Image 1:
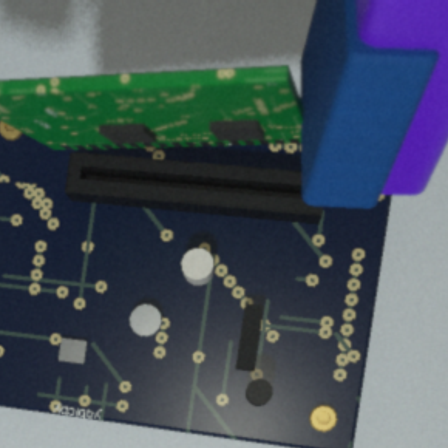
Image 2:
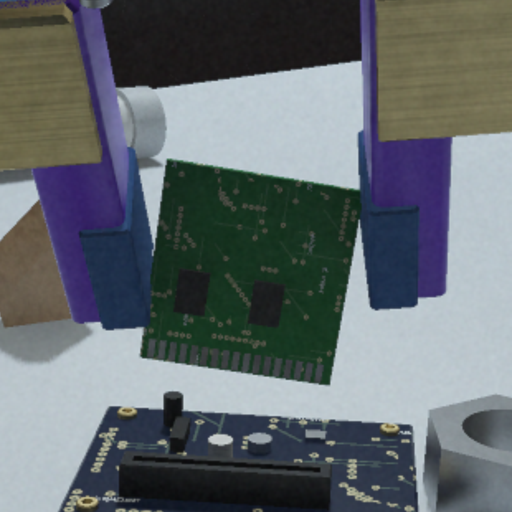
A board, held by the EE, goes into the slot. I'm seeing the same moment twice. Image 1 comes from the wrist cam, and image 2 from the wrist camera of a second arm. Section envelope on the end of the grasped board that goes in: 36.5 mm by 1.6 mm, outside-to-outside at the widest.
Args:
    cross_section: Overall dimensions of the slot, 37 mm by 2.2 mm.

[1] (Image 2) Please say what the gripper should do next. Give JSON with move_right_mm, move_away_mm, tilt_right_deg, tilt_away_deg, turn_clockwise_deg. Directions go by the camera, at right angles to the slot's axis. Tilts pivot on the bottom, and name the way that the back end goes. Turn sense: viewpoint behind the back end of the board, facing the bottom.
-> {"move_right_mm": -1.2, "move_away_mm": 0.8, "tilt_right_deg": -7, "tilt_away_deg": -7, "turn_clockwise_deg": 5}
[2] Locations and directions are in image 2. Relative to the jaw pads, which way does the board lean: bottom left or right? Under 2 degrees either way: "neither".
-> left
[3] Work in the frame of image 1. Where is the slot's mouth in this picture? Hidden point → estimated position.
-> [192, 182]
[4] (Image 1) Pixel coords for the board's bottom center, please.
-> [178, 141]
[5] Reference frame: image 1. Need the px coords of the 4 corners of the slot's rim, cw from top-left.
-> [81, 165], [311, 186], [309, 199], [79, 178]
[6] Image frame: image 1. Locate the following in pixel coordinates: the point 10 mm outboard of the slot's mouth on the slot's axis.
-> [190, 165]
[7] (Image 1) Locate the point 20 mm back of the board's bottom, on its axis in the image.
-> [147, 113]
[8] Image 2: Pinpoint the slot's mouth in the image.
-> [226, 464]
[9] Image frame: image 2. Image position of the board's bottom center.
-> [235, 371]
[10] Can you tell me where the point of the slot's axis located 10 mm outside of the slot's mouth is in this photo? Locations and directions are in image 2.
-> [227, 417]
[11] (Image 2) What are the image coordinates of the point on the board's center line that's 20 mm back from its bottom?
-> [251, 268]
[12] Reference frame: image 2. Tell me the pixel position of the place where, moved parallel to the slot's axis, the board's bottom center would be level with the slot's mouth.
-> [232, 465]
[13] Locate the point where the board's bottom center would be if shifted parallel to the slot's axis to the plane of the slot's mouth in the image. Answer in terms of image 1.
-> [185, 177]
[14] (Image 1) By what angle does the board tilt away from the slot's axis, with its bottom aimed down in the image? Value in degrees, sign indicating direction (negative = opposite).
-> -6
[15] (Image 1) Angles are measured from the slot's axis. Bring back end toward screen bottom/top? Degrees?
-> Toward screen top, 6°
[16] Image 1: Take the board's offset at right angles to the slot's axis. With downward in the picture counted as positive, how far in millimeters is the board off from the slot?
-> -0.9 mm
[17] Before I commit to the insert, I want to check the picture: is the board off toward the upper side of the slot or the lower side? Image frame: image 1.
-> It's off toward the upper side in the picture.
